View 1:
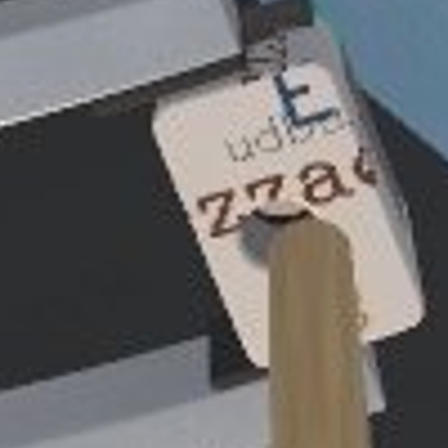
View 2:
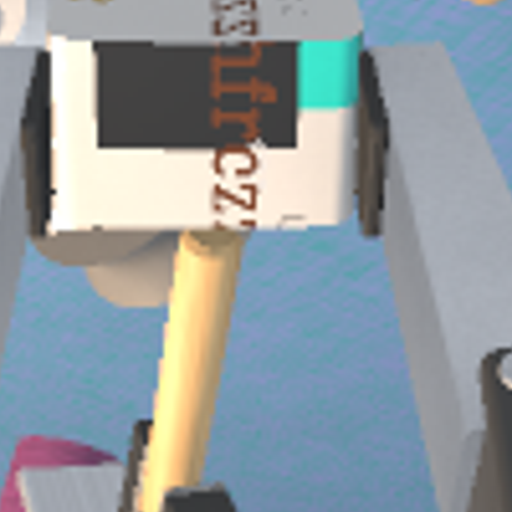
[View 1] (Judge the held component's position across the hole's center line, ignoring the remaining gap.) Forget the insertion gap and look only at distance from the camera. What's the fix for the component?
Move it away from the camera.
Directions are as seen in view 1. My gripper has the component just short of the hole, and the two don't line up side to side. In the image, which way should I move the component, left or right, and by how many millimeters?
Left, 2.9 mm
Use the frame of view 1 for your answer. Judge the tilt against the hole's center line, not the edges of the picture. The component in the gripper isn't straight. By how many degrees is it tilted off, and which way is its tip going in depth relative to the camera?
6.5°, tip toward the camera
